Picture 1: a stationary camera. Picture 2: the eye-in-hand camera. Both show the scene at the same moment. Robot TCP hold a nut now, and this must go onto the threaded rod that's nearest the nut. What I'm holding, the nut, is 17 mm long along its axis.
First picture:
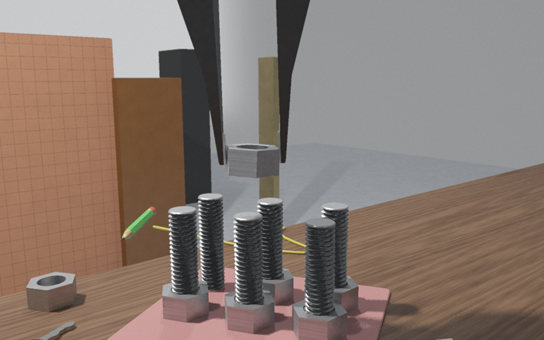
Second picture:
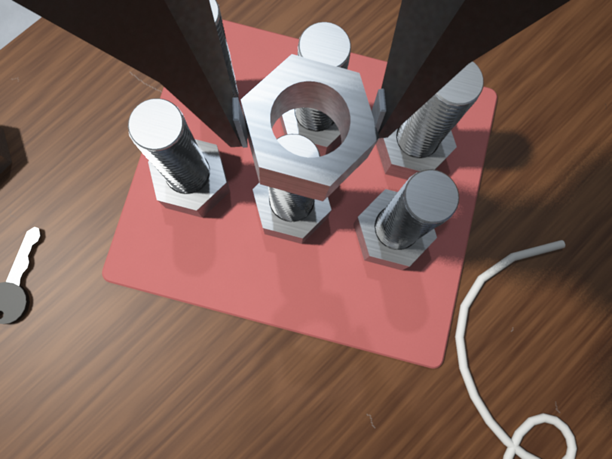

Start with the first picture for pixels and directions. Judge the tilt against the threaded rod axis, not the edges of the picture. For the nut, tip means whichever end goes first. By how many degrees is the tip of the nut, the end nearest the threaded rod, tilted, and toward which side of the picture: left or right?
2° to the left

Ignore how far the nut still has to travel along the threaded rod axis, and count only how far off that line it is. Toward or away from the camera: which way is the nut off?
Toward the camera

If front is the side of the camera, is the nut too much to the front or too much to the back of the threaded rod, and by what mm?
Too much to the front, 4.5 mm.

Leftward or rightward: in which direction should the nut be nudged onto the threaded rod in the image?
Leftward

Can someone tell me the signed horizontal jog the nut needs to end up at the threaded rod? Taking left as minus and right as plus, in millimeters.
-2.8 mm

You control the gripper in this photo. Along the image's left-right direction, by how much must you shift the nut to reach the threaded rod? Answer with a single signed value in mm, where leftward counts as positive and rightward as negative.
+2.8 mm
